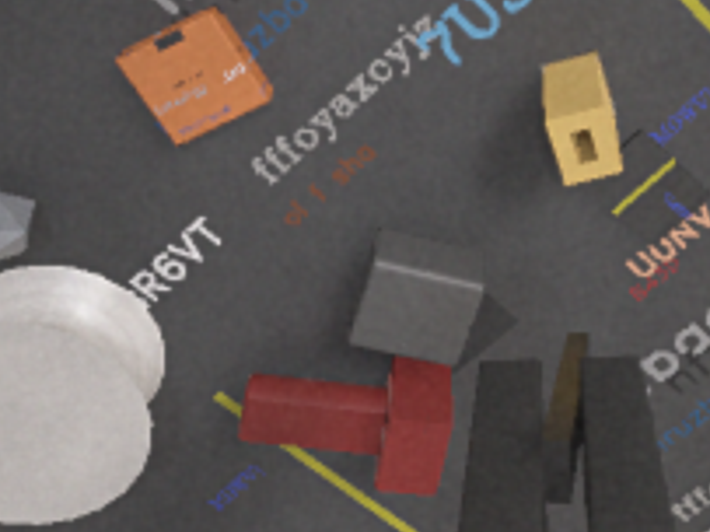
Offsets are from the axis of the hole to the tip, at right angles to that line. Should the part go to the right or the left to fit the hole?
It should go to the right.
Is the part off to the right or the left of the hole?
It's off to the left.
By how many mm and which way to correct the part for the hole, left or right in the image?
5 mm right
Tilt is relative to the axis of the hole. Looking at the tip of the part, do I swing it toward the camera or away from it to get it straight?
Toward
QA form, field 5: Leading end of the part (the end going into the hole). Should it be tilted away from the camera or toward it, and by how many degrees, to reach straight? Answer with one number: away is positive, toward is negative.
-25°
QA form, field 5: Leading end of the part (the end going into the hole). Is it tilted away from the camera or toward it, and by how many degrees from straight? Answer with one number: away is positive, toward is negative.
25°
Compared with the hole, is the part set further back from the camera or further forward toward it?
Further back
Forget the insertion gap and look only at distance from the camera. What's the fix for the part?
Move it toward the camera.
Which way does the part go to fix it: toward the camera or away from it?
Toward the camera, 5 mm.
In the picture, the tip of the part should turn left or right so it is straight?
left
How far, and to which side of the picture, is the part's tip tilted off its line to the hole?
4° to the right
